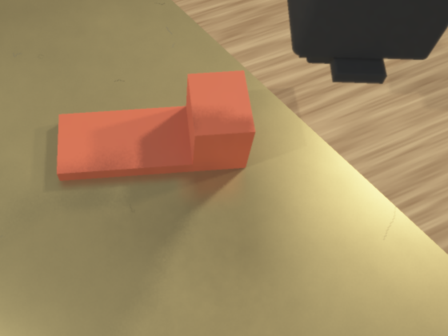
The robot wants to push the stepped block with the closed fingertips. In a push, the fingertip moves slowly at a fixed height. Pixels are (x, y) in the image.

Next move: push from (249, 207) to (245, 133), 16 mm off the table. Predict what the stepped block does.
It slides, and turns counterclockwise by about 35° (seen from above).
